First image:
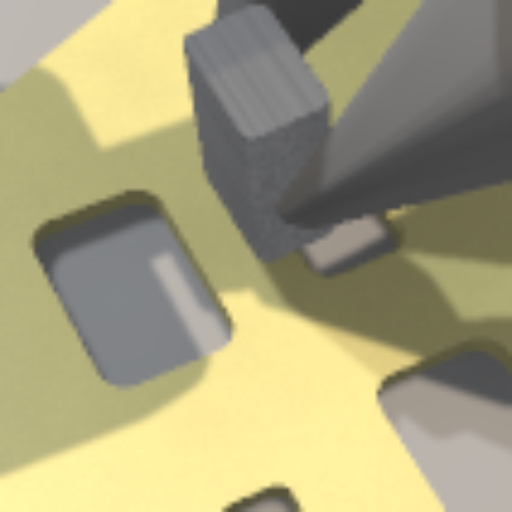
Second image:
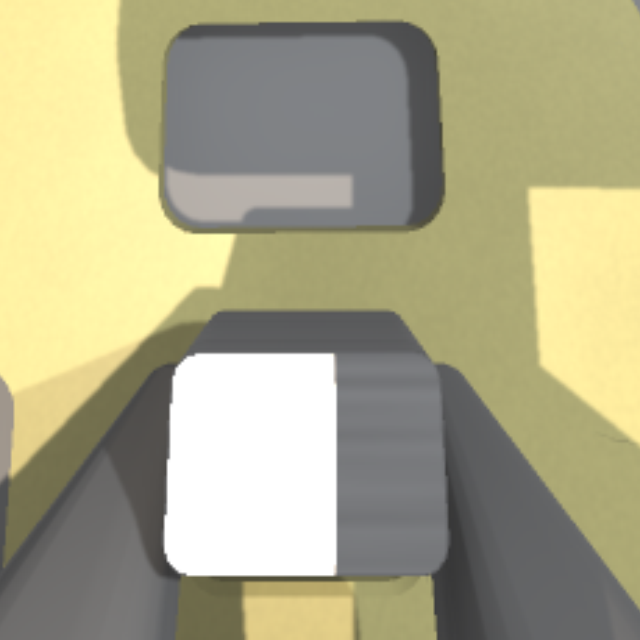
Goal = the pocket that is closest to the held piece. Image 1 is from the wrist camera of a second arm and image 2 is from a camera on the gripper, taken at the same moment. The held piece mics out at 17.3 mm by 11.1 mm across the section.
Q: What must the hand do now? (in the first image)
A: Tilt the held piece's back end 7 degrees right and 3 degrees to the far side, pivoting on its leading end. Move the held piece 7.6 mm right and 4.8 mm to the far side. Then push it straight in.
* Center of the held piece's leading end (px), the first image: (269, 198)
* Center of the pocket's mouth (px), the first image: (327, 204)
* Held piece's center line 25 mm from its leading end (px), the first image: (254, 70)
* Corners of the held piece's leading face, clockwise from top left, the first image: (200, 168), (276, 133), (340, 229), (261, 267)
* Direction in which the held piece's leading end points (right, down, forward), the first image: [0.11, 0.52, 0.85]
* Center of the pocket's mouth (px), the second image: (304, 489)
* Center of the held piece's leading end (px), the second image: (306, 388)
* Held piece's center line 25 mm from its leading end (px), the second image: (306, 459)
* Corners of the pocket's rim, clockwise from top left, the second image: (194, 399), (412, 398), (420, 585), (190, 586)
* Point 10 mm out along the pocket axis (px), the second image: (300, 544)
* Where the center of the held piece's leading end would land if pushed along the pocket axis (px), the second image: (307, 366)
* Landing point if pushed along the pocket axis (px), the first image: (266, 226)

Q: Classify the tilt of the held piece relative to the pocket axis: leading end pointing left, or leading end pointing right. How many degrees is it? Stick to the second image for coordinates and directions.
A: Left, 1 degree
